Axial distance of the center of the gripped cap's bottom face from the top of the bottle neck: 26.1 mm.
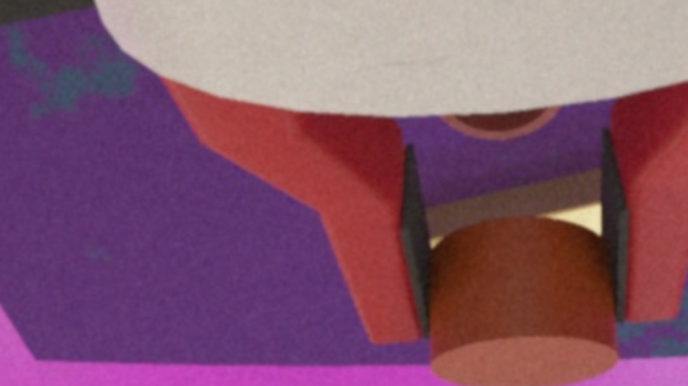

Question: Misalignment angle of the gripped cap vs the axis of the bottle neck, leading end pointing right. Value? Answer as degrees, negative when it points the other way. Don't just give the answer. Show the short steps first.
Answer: Leading end at (518, 255)
10 mm back along its center line: (522, 318)
If it were straight, that would be at (522, 308)
The difference has a component of 1.4 px left
At about 7.05 px/mm, that's 1.4 / 7.05 = 0.2 mm
Its rear end leans asin(0.2 / 10) = 1° that way, so its leading end points right
=> 1

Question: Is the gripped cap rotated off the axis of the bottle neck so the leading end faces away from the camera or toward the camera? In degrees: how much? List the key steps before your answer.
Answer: If it were straight, the gripped cap would be seen about 49° from end-on
It's seen about 66° from end-on
Its rear end leans 66 - 49 = 17° away from the camera, so its leading end points toward the camera
=> toward, 17°

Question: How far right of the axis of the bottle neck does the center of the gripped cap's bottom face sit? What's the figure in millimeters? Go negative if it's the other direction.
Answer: 1.3

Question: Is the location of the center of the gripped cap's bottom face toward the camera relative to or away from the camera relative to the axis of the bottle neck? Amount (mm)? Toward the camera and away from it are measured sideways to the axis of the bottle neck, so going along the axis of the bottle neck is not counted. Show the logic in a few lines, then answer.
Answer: Leading end at (518, 255), bottle neck at (498, 88)
Gap along the axis ≈ 26.1 mm
Pushed straight on, it lands at (509, 138)
Its miss has a component of 51.1 px away from the camera
Scale that way ≈ 4.65 px/mm
Offset = 51.1 / 4.65 = 11.0 mm
=> away, 11.0 mm
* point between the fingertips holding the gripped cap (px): (520, 286)
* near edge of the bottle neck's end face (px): (493, 33)
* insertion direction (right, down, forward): [-0.05, -0.72, 0.69]
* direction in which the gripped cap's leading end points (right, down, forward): [-0.04, -0.89, 0.44]
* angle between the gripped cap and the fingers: 111°
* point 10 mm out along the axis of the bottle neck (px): (500, 128)
